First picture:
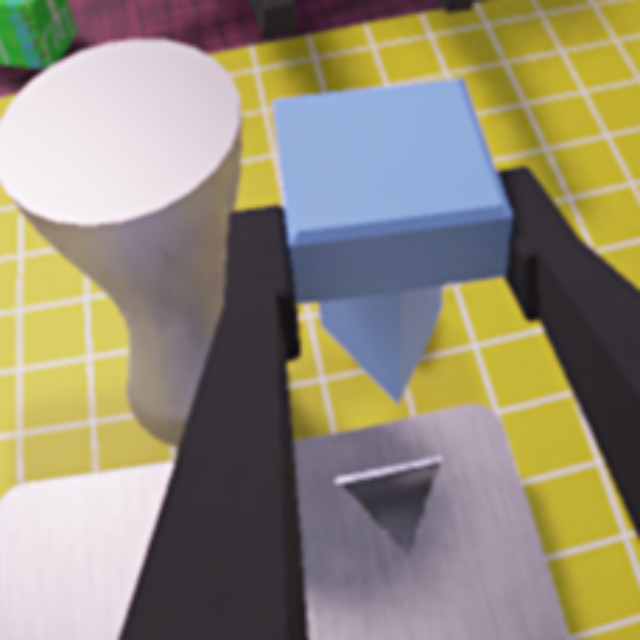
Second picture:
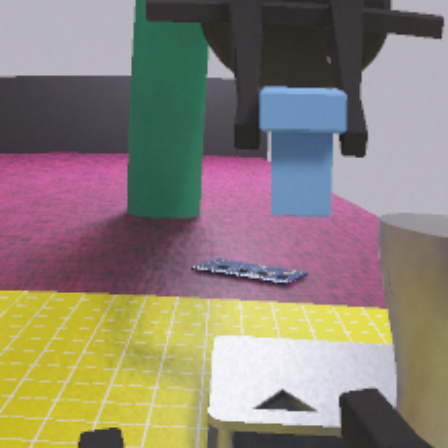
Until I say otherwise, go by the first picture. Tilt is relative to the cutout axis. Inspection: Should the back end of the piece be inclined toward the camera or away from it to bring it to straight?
The back end should be inclined 4° toward the camera.

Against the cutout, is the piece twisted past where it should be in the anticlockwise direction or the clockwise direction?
clockwise

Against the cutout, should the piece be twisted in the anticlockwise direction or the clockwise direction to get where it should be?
anticlockwise

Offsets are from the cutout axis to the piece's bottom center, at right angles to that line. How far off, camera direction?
3 mm too close to the camera.

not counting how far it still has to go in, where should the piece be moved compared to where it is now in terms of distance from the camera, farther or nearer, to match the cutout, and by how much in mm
farther, 3 mm

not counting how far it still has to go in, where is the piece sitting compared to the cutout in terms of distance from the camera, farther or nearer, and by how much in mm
nearer, 3 mm

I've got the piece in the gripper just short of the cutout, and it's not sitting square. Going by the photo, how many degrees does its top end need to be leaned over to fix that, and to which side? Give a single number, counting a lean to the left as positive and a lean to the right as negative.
2°
